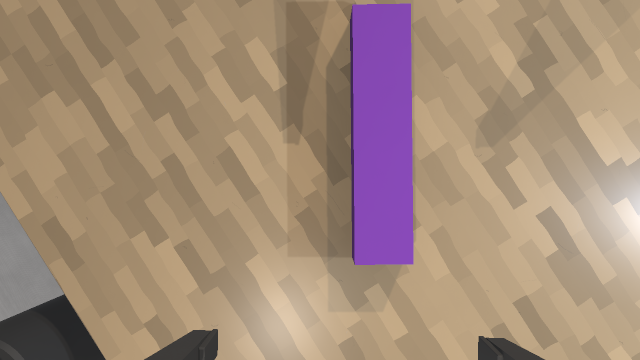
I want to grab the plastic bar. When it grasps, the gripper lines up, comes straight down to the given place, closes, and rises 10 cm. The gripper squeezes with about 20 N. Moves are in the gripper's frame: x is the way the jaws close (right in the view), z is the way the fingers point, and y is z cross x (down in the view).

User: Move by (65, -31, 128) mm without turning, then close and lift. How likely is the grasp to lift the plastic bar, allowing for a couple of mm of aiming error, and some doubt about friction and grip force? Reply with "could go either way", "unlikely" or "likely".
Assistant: could go either way

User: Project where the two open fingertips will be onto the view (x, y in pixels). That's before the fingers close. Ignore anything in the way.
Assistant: (355, 226) and (489, 229)

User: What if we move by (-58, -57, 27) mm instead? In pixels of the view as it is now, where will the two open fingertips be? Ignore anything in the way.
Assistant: (117, 192) and (330, 196)
